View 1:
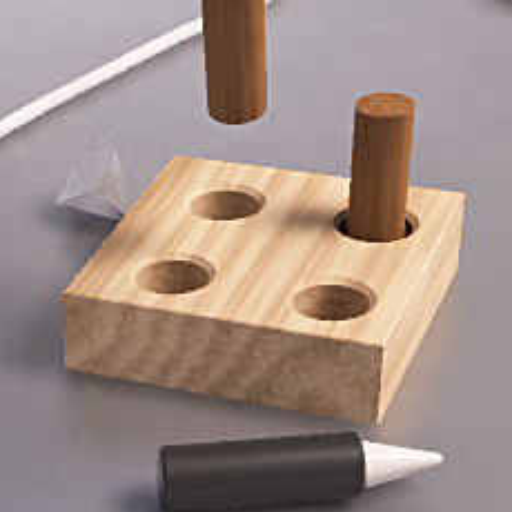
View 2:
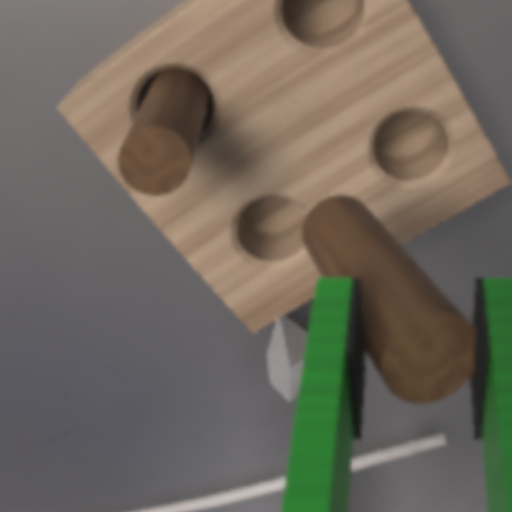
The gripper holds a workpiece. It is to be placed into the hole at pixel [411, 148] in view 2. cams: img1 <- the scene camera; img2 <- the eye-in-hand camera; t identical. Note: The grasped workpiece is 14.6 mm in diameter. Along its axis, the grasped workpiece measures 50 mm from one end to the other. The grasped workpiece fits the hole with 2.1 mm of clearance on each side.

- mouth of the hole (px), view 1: (172, 273)
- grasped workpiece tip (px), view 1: (237, 106)
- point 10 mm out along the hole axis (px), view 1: (172, 237)
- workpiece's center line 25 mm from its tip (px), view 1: (233, 19)
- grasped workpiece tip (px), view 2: (337, 230)
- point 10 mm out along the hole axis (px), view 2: (419, 163)
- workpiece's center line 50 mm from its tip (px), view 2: (430, 358)
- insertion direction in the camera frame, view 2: [-0.18, -0.59, 0.79]
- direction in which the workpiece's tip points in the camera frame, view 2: [-0.35, -0.47, 0.81]
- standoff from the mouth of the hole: 38 mm
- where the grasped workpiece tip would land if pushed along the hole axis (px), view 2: (324, 156)
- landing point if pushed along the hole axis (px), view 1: (233, 244)
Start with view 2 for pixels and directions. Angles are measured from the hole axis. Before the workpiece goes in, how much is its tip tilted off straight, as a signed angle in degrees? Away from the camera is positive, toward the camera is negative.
+3.3°
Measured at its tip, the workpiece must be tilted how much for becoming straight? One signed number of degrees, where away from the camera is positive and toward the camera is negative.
-3.3°
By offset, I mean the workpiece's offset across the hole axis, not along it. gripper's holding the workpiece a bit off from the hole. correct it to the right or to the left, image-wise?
to the right
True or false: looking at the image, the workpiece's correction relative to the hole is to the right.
True
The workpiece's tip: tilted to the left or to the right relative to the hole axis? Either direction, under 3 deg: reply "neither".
left
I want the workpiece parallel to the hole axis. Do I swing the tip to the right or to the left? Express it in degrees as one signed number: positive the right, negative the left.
11.5
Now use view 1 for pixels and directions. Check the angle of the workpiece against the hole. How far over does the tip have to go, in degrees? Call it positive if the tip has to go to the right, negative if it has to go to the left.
-3.5°
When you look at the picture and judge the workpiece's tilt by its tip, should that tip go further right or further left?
The tip should go further left.
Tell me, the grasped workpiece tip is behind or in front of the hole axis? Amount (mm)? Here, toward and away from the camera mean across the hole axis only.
behind, 15 mm
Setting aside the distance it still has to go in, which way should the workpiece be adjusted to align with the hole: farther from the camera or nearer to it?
Nearer
